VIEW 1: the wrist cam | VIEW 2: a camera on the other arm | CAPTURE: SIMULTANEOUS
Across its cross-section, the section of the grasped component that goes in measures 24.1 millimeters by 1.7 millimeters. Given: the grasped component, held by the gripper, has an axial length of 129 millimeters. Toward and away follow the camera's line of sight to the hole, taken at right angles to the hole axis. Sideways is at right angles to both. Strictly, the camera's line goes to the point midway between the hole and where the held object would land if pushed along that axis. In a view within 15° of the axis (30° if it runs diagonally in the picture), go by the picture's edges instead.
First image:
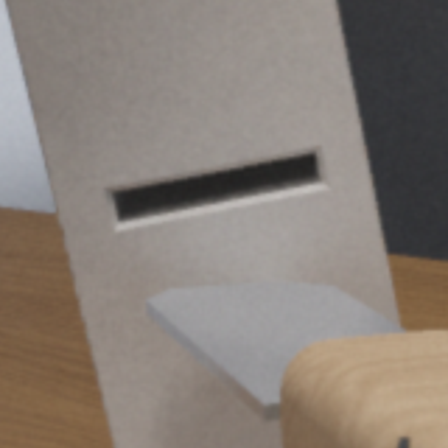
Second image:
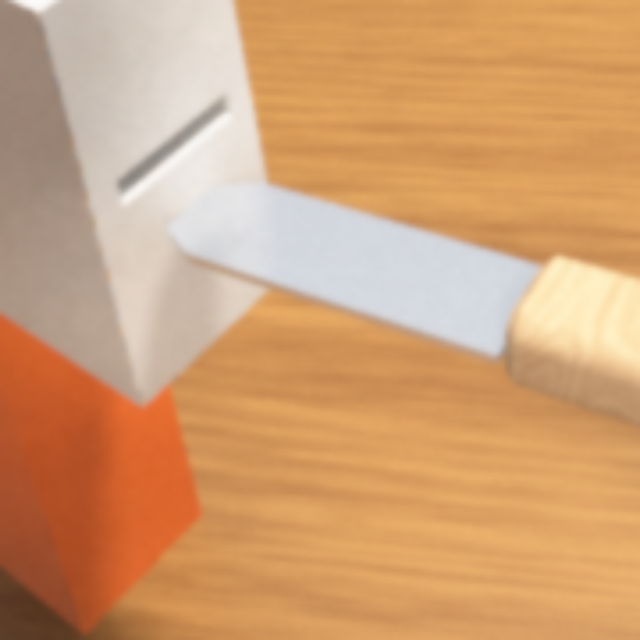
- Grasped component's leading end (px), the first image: [225, 287]
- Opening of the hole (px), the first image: [217, 188]
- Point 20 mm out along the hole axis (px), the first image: [221, 215]
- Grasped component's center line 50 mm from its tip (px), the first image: [338, 371]
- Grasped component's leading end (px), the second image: [188, 209]
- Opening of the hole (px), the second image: [176, 147]
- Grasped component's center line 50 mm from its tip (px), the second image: [443, 289]
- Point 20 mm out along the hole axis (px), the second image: [259, 189]
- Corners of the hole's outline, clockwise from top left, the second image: [120, 182], [225, 96], [229, 114], [124, 199]
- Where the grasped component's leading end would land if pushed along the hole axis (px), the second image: [181, 205]
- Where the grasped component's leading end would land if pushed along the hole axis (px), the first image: [225, 285]
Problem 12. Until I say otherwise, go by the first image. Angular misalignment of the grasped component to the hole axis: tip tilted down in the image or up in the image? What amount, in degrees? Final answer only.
Down, 0.8°
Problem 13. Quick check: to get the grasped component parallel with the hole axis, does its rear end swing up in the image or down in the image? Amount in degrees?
Down, 0.8°
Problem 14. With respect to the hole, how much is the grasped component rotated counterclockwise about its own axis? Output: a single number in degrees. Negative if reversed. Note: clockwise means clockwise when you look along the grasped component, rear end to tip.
-10.1
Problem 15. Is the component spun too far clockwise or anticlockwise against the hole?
clockwise
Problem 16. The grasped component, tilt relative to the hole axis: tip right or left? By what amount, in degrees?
Left, 12.4°
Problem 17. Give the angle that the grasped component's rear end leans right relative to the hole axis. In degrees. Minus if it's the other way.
12.4
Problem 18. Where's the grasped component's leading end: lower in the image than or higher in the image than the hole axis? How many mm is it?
Lower, 12.7 mm
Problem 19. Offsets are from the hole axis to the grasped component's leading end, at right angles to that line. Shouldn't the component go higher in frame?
Yes
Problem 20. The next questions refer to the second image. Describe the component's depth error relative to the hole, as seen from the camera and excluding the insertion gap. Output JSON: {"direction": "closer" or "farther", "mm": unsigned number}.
{"direction": "farther", "mm": 9.3}
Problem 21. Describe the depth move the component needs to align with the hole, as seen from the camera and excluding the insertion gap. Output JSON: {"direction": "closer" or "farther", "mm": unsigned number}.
{"direction": "closer", "mm": 9.3}
